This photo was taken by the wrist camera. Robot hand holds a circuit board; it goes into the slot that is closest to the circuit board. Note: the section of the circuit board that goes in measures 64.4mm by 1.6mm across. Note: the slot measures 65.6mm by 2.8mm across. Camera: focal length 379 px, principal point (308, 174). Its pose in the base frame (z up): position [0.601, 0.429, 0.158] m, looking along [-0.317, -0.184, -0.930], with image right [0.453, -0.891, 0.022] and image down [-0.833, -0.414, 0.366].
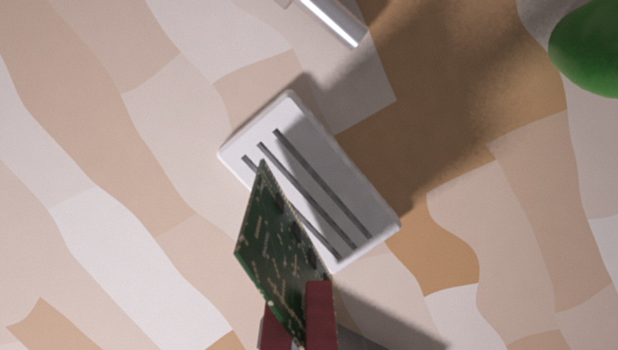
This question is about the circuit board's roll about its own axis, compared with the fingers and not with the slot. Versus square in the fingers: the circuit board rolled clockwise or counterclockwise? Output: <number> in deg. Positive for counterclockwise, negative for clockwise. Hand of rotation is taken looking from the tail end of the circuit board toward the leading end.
27
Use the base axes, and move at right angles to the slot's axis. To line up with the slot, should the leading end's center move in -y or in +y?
+y
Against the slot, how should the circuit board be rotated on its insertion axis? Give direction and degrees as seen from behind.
Anticlockwise 13°
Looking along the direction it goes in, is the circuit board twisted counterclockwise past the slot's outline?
No.
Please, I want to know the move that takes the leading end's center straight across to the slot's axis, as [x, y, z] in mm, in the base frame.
[1.3, 2.6, 0.0]
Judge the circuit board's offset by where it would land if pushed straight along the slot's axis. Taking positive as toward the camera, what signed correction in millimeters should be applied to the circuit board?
+2.3 mm
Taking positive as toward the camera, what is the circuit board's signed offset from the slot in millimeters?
-2.3 mm
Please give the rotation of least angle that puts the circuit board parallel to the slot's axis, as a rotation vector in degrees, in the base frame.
[-1, 2, 0]
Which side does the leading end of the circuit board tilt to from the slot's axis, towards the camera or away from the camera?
Towards
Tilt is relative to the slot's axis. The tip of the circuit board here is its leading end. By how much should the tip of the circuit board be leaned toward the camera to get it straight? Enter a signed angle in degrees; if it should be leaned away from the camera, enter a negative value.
-2°
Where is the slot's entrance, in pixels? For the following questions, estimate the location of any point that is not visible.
(294, 210)
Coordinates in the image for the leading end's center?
(298, 221)
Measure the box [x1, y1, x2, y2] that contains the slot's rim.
[240, 154, 343, 260]
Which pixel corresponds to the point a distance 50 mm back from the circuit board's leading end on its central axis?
(296, 307)
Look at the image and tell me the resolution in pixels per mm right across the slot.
2.3
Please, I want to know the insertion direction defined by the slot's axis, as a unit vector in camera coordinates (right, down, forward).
[-0.02, -0.37, 0.93]
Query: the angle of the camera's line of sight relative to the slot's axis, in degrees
27 deg
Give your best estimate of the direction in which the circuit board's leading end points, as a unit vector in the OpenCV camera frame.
[-0.01, -0.40, 0.91]
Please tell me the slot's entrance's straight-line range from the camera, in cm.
16.6 cm
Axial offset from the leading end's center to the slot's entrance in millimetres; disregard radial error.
5.8 mm
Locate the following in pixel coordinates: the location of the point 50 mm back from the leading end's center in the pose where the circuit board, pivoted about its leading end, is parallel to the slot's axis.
(298, 301)
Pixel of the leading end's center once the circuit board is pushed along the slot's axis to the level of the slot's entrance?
(298, 215)
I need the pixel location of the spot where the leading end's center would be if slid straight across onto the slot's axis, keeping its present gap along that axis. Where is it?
(294, 217)
